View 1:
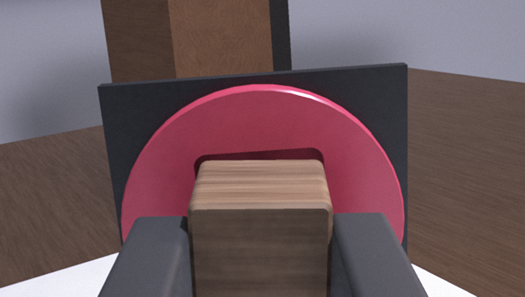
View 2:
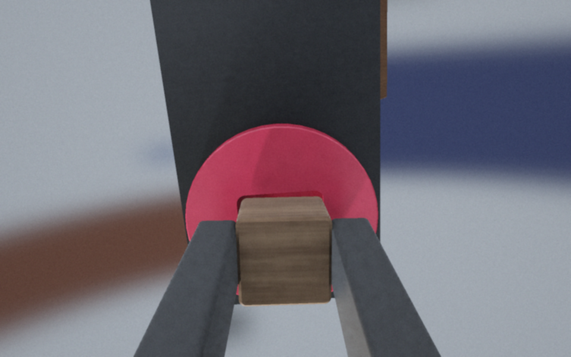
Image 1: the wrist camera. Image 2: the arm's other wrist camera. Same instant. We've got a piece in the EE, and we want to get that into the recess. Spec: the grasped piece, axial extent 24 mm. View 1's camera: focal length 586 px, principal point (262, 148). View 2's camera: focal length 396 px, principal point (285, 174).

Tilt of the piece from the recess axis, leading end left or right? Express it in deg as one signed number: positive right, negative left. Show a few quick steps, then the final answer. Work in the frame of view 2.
Leading end at (282, 235)
20 mm back along its center line: (284, 258)
If it were straight, that would be at (282, 263)
The difference has a component of 1.5 px right
At about 3.25 px/mm, that's 1.5 / 3.25 = 0.5 mm
Its rear end leans asin(0.5 / 20) = 1° that way, so its leading end points left
Final answer: -1
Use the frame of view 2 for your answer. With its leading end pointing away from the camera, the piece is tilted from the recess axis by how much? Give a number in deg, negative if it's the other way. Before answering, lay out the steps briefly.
If it were straight, the piece would be seen about 25° from end-on
It's seen about 21° from end-on
Its rear end leans 25 - 21 = 4° towards the camera, so its leading end points away from the camera
Final answer: 4
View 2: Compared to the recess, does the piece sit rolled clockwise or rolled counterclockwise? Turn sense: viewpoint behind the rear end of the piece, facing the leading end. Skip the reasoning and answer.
clockwise
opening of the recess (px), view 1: (262, 211)
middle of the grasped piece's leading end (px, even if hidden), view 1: (262, 214)
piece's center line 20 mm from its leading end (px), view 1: (261, 258)
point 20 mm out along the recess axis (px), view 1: (263, 249)
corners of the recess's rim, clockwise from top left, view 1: (192, 155), (323, 146), (328, 264), (205, 273)
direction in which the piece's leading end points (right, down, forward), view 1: [0.01, -0.36, 0.93]
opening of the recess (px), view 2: (282, 233)
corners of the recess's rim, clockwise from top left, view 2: (235, 196), (323, 190), (326, 268), (244, 273)
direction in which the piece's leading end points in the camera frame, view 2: [-0.03, -0.21, 0.98]
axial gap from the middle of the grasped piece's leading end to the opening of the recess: 1.4 mm
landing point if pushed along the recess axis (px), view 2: (282, 233)
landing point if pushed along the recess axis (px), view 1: (262, 211)
